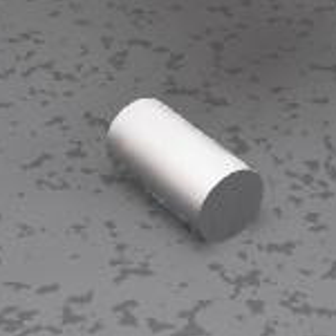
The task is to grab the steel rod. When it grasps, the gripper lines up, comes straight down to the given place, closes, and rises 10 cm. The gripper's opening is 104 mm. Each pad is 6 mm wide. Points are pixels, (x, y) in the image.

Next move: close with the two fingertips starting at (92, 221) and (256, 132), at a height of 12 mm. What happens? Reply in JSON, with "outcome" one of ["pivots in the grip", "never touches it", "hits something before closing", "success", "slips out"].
{"outcome": "success"}
